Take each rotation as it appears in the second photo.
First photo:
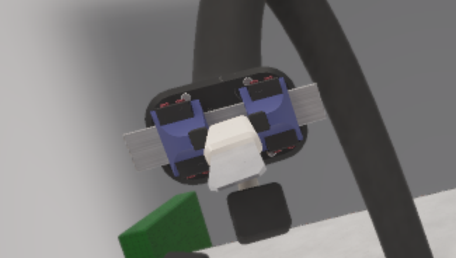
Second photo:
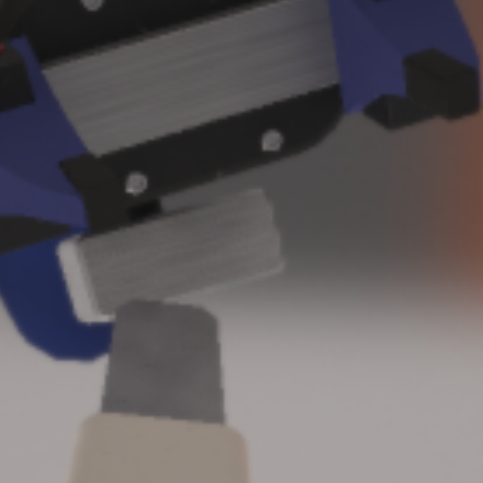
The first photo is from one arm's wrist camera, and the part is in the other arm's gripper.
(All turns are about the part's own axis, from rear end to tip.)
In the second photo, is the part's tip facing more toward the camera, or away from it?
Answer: Away

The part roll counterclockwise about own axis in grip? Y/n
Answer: No

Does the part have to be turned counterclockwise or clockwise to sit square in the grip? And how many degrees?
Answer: 3 degrees counterclockwise
